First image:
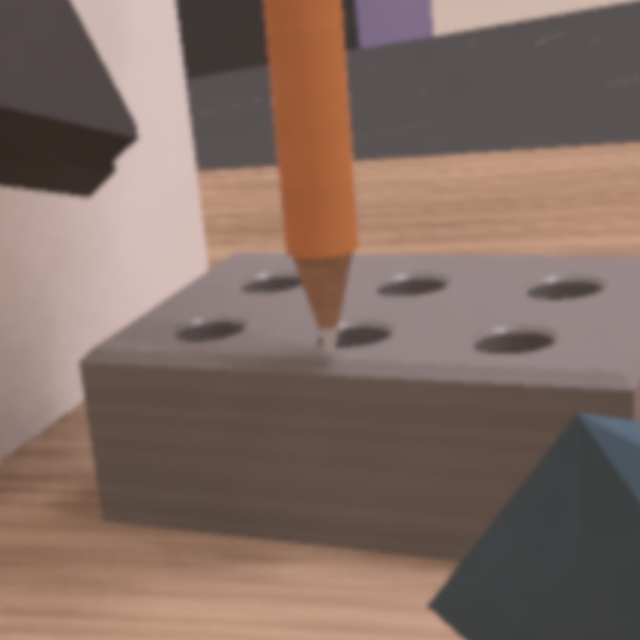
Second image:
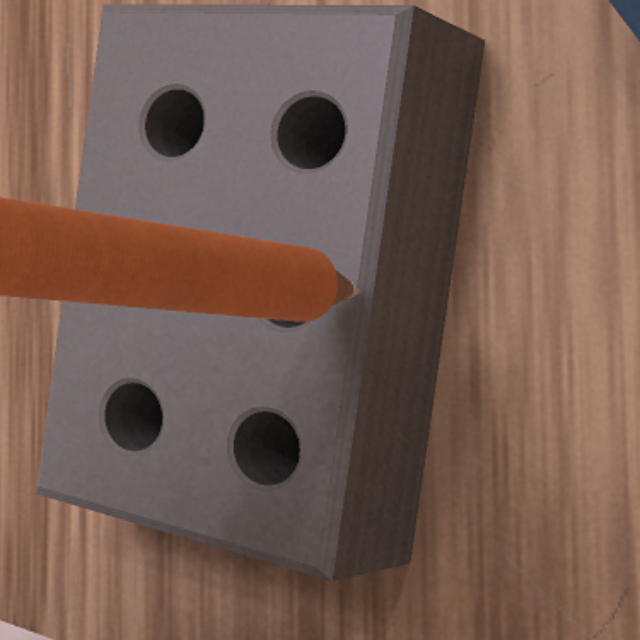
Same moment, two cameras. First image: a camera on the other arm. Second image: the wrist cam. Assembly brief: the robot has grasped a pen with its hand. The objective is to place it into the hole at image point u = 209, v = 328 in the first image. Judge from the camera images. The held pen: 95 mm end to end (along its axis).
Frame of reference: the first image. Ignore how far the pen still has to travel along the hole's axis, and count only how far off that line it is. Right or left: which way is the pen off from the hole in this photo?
It's off to the right.

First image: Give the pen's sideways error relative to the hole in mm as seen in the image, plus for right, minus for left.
+13.9 mm

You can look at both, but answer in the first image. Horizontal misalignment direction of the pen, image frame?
right

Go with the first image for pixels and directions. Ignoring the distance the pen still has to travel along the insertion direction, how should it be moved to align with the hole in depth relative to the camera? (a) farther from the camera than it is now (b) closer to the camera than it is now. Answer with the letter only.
a

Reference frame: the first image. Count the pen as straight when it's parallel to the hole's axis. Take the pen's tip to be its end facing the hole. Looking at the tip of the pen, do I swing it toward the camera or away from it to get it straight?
Away
